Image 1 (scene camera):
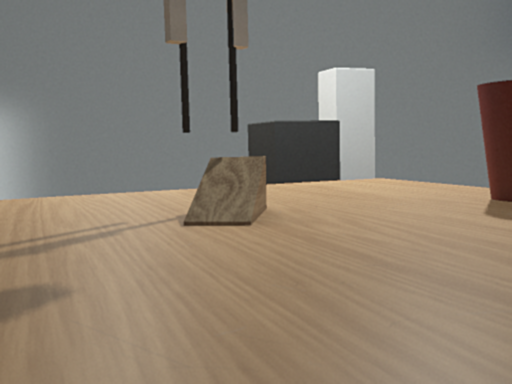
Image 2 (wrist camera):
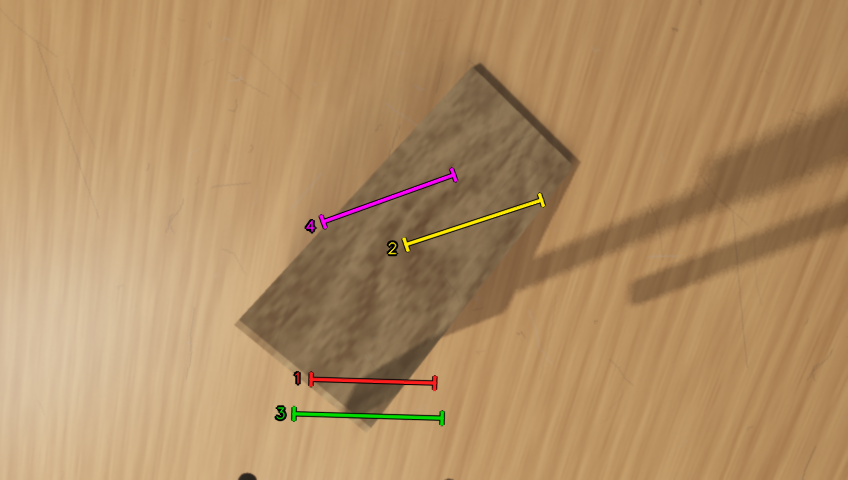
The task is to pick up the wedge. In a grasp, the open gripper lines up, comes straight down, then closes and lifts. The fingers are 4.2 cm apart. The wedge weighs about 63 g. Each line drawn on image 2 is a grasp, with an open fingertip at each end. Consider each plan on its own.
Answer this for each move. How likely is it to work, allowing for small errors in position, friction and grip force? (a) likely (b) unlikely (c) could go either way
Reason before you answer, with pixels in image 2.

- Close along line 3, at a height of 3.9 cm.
Open fingertips: [294, 413] and [442, 418]
Way in: clear.
The fingers overlap it by 0.5 cm from their tips.
They meet a corner or a slope.
That's too steep for friction to hold.
Answer: b

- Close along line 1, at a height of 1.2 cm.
Open fingertips: [311, 379] and [434, 383]
Way in: clear.
The fingers overlap it by 3.2 cm from their tips.
They meet a corner or a slope.
That's too steep for friction to hold.
Answer: b
